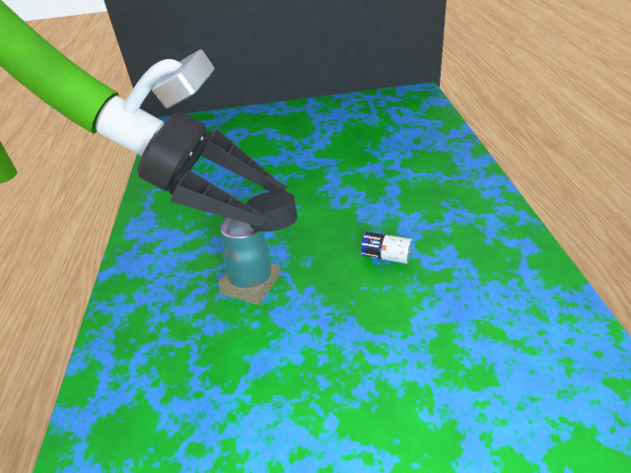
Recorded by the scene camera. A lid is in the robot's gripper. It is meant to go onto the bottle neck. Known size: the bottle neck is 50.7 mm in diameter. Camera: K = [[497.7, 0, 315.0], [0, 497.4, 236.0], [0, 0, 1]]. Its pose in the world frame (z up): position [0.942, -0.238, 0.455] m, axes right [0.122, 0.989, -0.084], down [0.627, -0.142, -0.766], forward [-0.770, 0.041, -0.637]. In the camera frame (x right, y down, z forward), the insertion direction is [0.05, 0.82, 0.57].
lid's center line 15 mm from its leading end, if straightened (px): (272, 209)
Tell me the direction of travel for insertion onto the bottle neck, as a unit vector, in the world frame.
[0.08, -0.05, -1.00]
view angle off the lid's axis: 66°
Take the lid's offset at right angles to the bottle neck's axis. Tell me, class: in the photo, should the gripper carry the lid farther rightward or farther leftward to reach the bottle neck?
It should carry it farther leftward.
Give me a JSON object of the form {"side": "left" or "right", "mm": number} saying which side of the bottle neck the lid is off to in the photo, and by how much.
{"side": "right", "mm": 38.3}
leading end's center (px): (273, 220)
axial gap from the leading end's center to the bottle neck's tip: 0.95 cm
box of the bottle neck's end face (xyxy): [221, 214, 261, 236]
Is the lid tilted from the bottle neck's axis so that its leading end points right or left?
right
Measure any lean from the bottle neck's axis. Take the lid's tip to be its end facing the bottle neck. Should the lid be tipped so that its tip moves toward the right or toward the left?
Its tip should move toward the left.
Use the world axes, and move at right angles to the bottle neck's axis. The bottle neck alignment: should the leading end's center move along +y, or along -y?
-y
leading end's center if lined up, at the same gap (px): (240, 218)
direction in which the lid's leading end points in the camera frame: [0.13, 0.88, 0.45]
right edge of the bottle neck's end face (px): (261, 222)
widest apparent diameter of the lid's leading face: 48 px
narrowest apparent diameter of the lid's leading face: 20 px
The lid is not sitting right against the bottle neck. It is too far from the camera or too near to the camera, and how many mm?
Too near to the camera, by 13.9 mm.
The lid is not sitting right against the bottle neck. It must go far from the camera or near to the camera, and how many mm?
Far from the camera, by 13.9 mm.
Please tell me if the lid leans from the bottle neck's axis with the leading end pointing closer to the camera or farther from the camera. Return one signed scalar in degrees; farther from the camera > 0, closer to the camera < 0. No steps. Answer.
-9
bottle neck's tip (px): (241, 225)
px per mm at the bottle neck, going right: 0.8
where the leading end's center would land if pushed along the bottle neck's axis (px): (274, 227)
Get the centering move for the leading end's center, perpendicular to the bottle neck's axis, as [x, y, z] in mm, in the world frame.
[-11.9, -39.0, 0.9]
